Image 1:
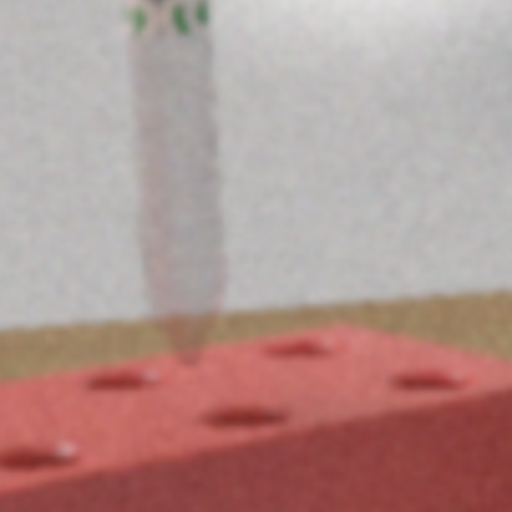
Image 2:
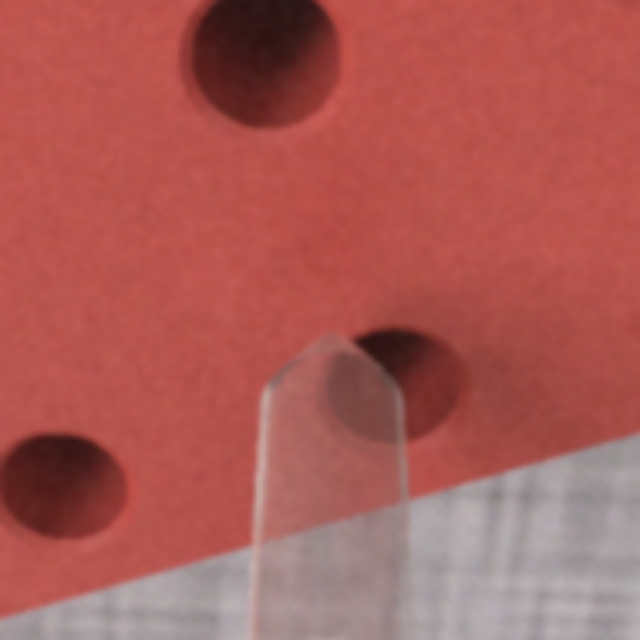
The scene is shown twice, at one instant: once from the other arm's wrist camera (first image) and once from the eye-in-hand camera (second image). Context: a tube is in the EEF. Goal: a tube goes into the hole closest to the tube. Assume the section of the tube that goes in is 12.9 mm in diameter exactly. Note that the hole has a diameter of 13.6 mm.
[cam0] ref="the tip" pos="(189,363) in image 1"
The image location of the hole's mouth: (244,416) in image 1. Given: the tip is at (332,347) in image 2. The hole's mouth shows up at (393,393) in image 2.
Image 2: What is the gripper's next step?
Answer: Move the tube 6 mm right and 10 mm away from the camera. Then push it straight in.
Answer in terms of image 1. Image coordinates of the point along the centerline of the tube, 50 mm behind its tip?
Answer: (169,43)
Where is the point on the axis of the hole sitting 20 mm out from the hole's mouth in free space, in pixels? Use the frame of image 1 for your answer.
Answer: (239,288)
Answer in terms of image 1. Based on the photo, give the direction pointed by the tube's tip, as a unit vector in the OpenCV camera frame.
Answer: [0.06, 0.98, 0.20]
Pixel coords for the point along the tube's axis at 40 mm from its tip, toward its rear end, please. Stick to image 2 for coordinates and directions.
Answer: (332,609)
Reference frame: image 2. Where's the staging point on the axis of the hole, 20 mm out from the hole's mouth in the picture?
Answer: (401,505)
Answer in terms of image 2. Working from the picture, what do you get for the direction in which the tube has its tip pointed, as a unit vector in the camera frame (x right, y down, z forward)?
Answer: [0.00, -0.63, 0.77]
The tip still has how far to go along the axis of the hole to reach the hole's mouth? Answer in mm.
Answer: 7 mm
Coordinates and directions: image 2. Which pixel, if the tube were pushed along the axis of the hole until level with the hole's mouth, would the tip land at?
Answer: (331,310)
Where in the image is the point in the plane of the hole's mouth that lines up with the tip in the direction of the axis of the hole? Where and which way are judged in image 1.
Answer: (191,407)
